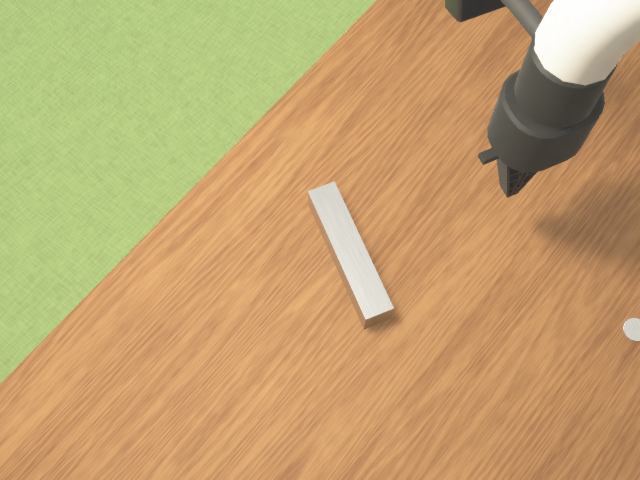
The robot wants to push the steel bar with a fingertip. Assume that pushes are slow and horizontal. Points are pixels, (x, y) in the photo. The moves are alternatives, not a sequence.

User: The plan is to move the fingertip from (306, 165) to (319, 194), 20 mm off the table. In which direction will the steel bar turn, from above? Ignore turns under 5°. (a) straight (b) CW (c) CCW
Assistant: a

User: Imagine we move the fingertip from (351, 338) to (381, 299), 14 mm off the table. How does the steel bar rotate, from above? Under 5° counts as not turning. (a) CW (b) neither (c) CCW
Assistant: c

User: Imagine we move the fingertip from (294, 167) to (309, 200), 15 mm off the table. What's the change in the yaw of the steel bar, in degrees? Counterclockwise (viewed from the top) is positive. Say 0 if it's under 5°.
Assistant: 0

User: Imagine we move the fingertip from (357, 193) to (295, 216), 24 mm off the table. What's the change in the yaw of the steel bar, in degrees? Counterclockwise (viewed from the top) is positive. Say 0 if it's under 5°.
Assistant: 35

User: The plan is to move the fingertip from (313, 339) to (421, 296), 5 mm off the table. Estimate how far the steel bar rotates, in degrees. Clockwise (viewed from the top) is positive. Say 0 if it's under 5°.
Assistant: -42

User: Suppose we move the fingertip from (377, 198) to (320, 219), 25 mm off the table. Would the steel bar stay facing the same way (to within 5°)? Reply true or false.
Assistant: false
